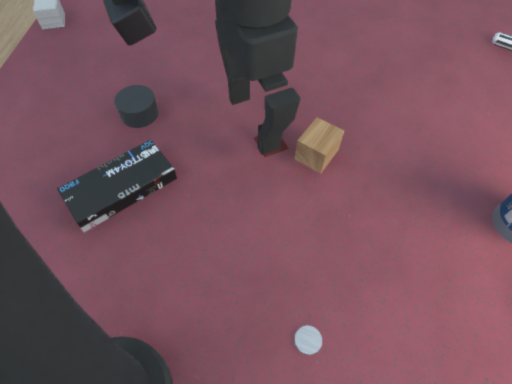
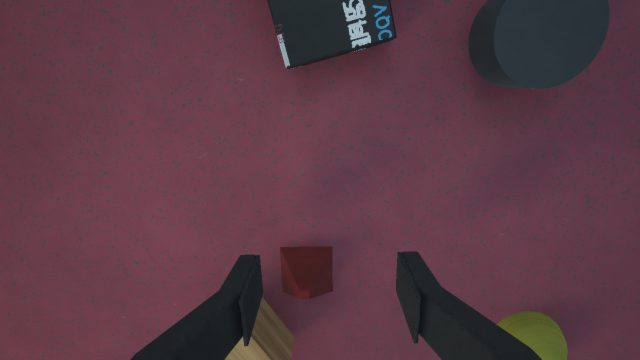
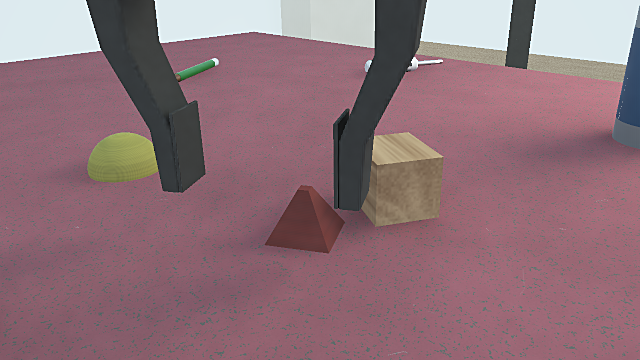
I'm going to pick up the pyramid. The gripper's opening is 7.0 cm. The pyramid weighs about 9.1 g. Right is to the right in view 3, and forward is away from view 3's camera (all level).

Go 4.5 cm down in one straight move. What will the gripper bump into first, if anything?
The table
